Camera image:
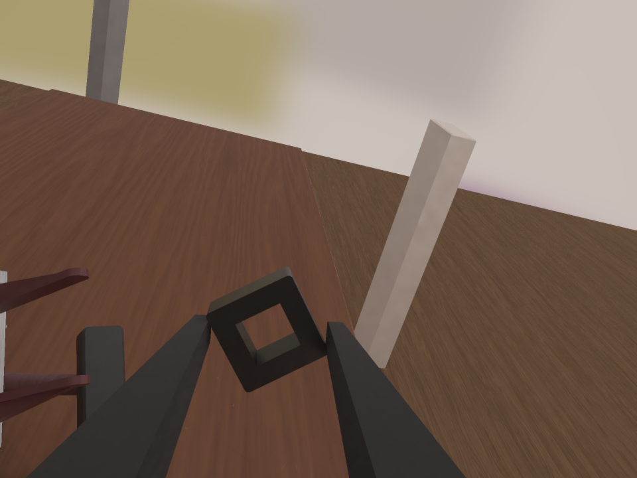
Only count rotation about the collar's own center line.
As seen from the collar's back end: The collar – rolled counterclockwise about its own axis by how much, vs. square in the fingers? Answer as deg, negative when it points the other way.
+29

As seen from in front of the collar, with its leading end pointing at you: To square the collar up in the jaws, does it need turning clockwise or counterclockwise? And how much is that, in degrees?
counterclockwise, 29 degrees

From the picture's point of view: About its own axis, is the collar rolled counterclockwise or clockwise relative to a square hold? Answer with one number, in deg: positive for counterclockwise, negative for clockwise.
+29

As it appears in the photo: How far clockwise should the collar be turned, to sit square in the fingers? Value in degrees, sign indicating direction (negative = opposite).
+29
